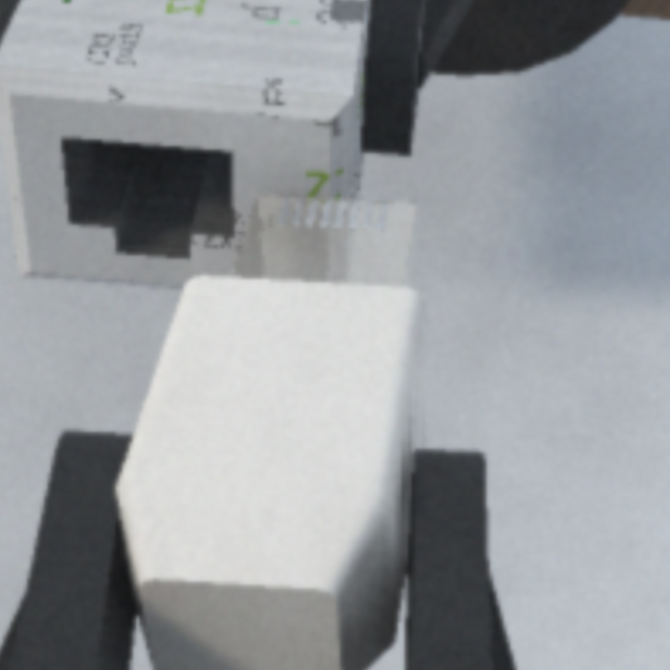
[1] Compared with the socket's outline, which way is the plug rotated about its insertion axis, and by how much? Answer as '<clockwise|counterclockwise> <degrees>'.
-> counterclockwise 3.9

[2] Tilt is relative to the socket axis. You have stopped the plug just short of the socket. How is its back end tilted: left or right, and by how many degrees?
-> Left, 3.1°

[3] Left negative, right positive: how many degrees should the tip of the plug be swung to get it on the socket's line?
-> -3.1°

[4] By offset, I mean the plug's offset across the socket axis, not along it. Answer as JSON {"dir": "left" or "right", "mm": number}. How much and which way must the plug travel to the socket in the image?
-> {"dir": "left", "mm": 14.1}

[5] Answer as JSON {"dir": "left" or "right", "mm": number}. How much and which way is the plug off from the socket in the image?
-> {"dir": "right", "mm": 14.1}
